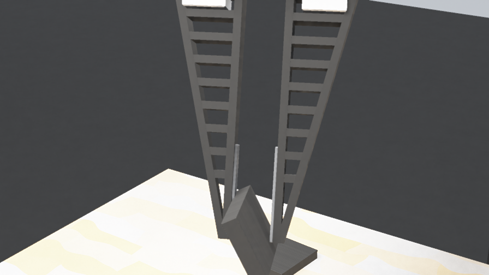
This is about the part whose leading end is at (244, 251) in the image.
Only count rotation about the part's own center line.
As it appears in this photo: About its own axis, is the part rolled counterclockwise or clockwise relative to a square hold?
Counterclockwise
